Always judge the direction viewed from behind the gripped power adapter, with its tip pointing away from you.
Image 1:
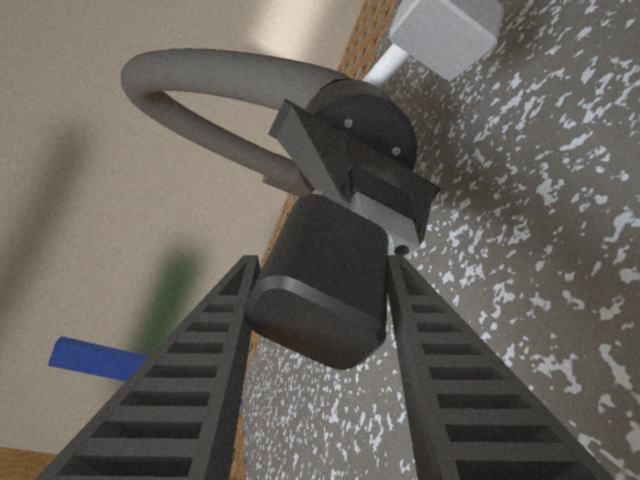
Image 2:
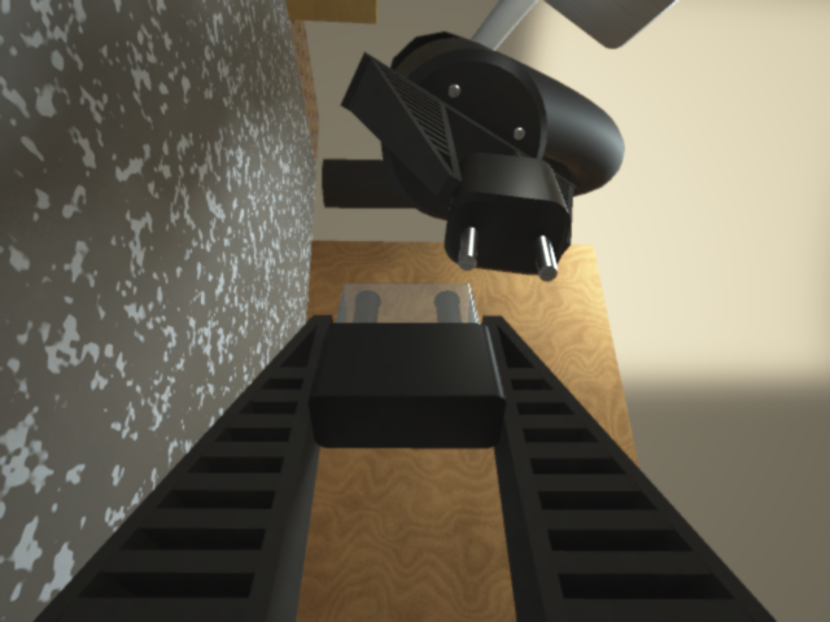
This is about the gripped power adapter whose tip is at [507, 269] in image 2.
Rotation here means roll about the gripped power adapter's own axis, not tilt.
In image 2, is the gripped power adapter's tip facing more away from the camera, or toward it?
toward

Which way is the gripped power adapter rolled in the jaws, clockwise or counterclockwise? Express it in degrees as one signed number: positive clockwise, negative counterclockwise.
27
